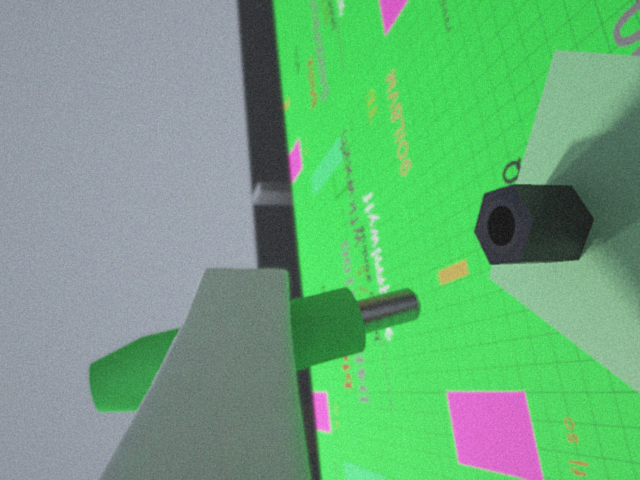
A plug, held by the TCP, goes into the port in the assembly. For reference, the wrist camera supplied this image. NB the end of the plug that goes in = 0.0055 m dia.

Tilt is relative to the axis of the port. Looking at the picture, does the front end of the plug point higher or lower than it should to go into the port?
higher

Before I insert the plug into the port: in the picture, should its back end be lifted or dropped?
Lifted

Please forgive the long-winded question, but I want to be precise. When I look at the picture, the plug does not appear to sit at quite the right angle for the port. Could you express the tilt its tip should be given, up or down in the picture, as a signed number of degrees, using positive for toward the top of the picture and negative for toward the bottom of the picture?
-11°

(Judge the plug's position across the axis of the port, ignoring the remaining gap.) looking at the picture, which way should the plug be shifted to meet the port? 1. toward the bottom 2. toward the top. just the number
2

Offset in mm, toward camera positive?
-10.8 mm

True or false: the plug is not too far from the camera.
False

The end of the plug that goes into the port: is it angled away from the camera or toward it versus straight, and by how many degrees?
Toward the camera, 5°

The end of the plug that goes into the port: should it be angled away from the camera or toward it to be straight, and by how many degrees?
Away from the camera, 5°

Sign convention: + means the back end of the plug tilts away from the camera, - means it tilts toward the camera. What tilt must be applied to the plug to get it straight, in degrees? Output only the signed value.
-5
